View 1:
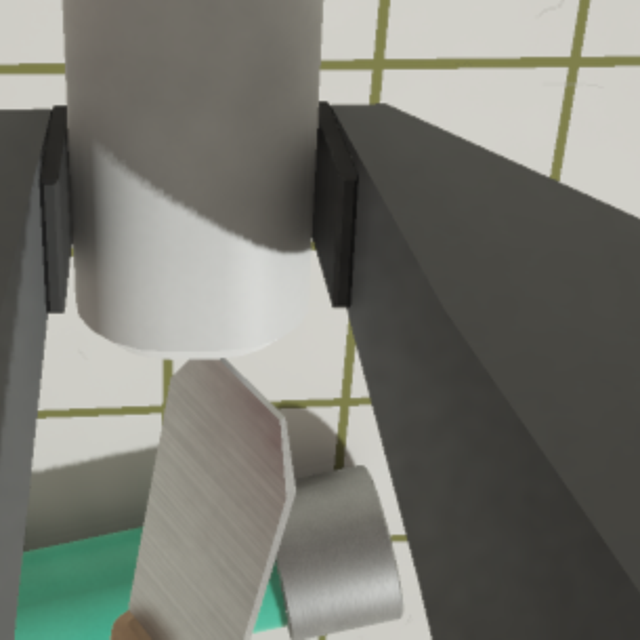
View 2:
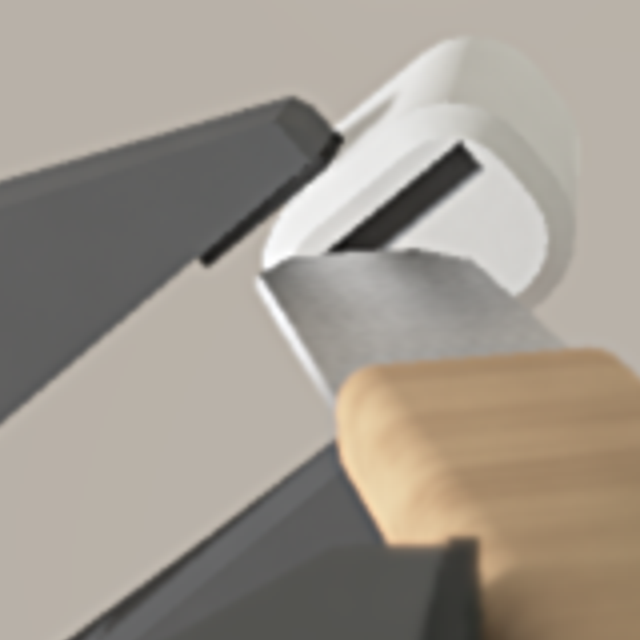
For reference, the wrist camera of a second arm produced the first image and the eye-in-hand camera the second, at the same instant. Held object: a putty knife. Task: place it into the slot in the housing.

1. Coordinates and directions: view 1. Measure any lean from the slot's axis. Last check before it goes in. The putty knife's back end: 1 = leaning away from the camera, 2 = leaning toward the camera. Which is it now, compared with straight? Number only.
1

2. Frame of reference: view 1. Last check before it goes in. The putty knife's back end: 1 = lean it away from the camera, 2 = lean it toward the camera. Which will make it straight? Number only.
2

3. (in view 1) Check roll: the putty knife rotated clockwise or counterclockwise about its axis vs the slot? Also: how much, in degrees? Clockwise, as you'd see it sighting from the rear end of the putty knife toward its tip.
38° clockwise

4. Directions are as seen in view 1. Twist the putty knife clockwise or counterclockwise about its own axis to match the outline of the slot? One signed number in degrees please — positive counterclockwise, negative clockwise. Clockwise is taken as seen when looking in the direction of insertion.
38

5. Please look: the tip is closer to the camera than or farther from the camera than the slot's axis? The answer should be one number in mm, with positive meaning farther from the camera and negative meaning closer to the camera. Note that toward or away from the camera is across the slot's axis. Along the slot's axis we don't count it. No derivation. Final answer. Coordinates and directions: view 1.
-2.0

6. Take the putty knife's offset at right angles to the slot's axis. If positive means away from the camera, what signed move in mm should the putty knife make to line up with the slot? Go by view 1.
+2.0 mm

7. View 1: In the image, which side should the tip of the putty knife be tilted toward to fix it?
Left

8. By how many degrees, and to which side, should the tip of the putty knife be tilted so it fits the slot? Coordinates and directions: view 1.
8° to the left
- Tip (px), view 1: (243, 379)
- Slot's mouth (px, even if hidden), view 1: (232, 284)
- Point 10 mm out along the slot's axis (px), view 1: (230, 371)
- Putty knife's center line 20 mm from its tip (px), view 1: (214, 502)
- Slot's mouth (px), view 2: (388, 224)
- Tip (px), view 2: (351, 256)
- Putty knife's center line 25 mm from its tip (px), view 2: (403, 317)
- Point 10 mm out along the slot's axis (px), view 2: (377, 252)
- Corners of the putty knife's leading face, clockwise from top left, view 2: (285, 257), (415, 248), (416, 255), (286, 264)
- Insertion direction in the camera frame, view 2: [-0.04, -0.41, 0.91]
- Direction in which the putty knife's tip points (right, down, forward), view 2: [-0.30, -0.34, 0.89]
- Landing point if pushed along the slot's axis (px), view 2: (362, 230)
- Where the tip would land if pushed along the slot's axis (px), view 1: (245, 296)
